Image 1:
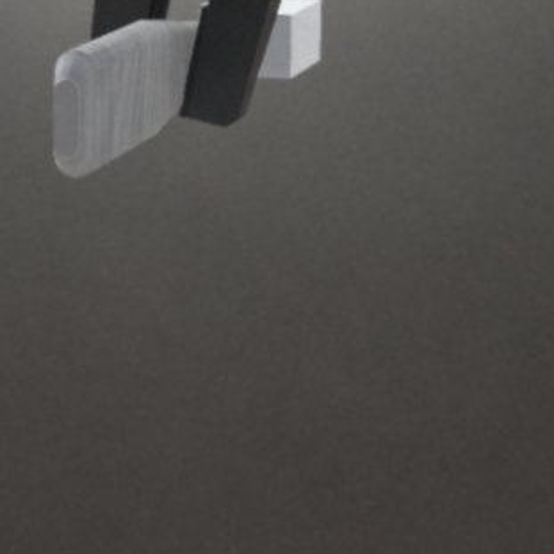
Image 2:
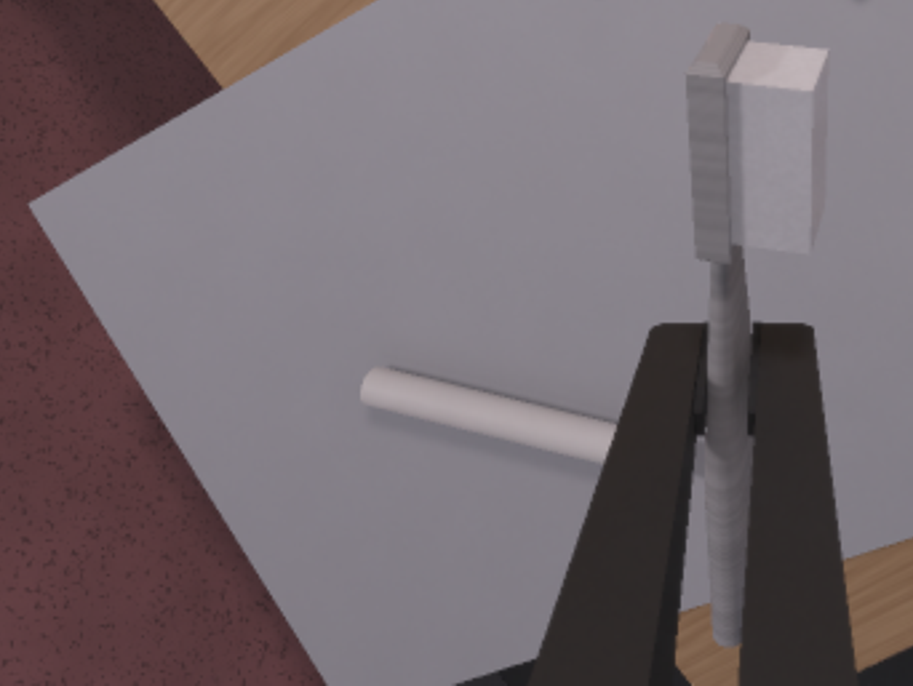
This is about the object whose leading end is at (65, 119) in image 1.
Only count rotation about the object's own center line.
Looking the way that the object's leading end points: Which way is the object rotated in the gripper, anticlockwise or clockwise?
clockwise
